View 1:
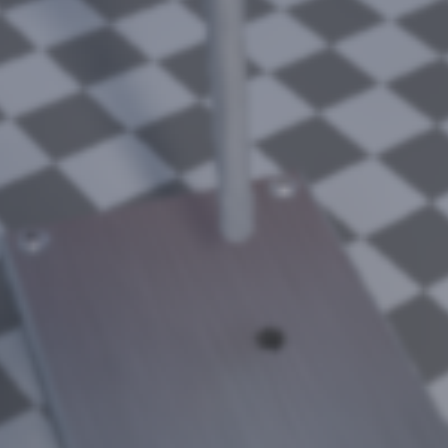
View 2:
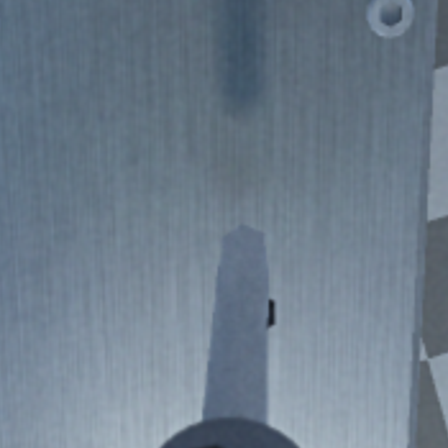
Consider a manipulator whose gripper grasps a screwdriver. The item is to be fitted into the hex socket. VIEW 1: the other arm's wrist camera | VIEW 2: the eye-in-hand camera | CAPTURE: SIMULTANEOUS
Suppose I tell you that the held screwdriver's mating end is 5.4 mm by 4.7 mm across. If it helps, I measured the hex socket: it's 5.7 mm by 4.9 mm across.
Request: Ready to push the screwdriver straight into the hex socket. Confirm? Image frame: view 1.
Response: No. Tilt the screwdriver's tail end 2° right, pivoting on its tip. Twist it 5° clockwise, as seen from its tail end. Move the screwdriver 6 mm right and 11 mm toward the camera. Then guide it straight in.
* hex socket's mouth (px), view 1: (270, 339)
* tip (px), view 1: (237, 232)
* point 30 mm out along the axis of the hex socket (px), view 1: (274, 198)
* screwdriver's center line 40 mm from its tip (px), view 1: (224, 17)
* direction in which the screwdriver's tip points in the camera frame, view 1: [0.00, 0.68, 0.74]
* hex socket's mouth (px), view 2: (255, 313)
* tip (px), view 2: (244, 246)
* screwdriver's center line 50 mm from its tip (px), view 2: (235, 406)
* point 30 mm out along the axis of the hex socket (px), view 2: (263, 404)
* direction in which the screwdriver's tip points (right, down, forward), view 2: [0.06, -0.45, 0.89]
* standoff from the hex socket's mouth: 13 mm
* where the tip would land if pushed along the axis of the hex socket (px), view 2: (241, 214)
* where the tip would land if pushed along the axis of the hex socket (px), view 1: (237, 291)
